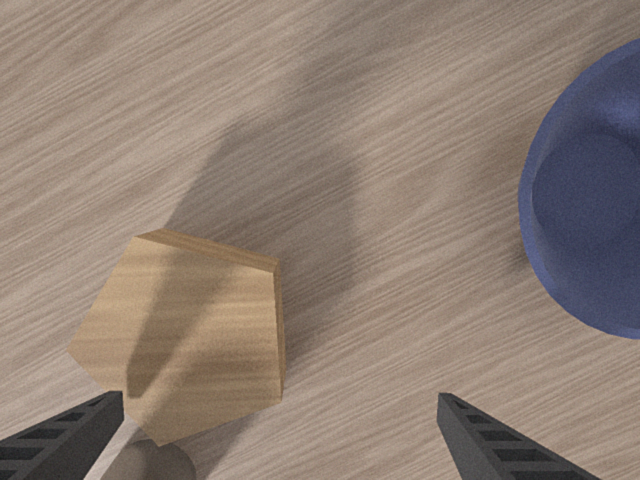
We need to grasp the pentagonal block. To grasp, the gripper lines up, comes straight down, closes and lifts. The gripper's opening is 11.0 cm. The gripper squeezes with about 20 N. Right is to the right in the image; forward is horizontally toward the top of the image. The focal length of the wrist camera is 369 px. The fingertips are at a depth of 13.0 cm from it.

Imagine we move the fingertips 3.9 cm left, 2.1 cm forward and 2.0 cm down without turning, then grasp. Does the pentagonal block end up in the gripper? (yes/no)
yes
